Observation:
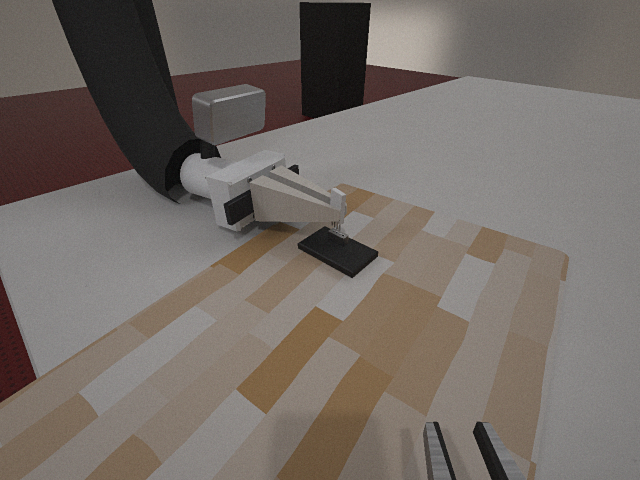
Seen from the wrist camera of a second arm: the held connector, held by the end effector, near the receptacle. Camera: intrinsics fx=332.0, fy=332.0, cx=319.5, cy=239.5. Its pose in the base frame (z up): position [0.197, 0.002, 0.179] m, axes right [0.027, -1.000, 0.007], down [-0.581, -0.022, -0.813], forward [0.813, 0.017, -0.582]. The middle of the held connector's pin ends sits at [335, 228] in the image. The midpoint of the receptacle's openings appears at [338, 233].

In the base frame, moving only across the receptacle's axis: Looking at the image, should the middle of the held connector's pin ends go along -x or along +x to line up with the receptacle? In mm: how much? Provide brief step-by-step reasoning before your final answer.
Move right ≈ 2.4 mm, along [-0.04, -1.00, 0.00]
Move farther from the camera ≈ -4.2 mm, along [1.00, -0.04, 0.00]
x: 2.4 × -0.04 + -4.2 × 1.0 = -4.3 mm
Answer: -x, 4.3 mm
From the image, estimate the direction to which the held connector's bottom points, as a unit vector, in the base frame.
[-0.04, 0.03, -1.00]
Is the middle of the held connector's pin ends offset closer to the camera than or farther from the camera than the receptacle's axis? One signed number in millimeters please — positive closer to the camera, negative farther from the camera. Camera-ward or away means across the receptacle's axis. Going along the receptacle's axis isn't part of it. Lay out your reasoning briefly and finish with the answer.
Bottom at [335, 228], receptacle at [338, 233]
Gap along the axis ≈ 2.3 mm
Pushed straight in, it lands at [335, 230]
Its miss has a component of 2.7 px farther from the camera
Scale that way ≈ 0.64 px/mm
Offset = 2.7 / 0.64 = 4.2 mm
Answer: -4.2
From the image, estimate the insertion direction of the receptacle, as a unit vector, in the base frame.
[0.00, 0.00, -1.00]
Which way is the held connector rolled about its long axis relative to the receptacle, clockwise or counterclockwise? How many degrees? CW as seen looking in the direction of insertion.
Unclear from this view: probably between 29 degrees clockwise and 3 degrees counterclockwise. A closer look or another angle would help.
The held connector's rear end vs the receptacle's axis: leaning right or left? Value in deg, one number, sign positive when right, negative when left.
2
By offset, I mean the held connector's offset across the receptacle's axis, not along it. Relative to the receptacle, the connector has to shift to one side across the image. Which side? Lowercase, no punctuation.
right
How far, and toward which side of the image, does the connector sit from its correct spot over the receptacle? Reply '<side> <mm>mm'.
left 2.4mm
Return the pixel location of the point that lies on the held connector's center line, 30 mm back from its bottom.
[338, 197]
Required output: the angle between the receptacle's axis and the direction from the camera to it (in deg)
56 degrees
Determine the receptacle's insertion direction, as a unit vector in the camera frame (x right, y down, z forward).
[-0.01, 0.81, 0.58]
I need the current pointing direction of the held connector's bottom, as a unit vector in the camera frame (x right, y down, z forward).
[-0.04, 0.83, 0.55]
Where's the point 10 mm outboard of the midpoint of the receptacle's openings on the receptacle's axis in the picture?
[338, 223]
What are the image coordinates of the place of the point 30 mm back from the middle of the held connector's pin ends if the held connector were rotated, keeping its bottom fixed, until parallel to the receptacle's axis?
[337, 197]
